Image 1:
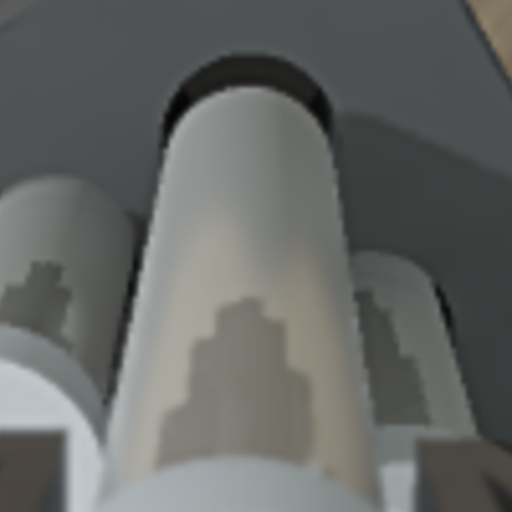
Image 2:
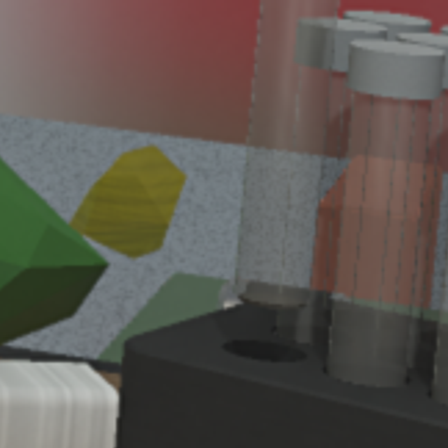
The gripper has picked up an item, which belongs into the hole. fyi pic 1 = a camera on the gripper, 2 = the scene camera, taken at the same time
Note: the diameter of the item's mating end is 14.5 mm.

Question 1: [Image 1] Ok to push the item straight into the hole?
Yes. It's lined up and straight, so push it straight in.
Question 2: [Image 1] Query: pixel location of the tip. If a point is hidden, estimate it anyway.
(248, 169)
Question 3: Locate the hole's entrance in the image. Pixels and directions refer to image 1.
(249, 143)
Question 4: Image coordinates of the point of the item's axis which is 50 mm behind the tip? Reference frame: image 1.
(245, 320)
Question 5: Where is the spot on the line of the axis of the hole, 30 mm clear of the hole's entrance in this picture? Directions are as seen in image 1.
(248, 215)
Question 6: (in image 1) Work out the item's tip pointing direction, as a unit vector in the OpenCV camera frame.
[0.02, -0.34, 0.94]
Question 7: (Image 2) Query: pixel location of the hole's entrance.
(264, 351)
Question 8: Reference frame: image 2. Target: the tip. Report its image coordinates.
(271, 300)
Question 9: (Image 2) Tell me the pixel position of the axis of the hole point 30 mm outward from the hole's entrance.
(278, 197)
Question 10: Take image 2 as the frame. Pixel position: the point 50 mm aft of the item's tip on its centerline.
(295, 44)
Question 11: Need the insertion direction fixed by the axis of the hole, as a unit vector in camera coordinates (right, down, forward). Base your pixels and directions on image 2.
[-0.08, 0.99, 0.07]
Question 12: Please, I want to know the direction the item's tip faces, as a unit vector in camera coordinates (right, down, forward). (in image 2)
[-0.08, 0.99, 0.07]
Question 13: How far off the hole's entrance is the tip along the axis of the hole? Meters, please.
0.0098 m
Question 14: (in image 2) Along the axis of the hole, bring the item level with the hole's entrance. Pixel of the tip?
(266, 351)
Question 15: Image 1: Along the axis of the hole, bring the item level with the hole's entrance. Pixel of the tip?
(249, 148)
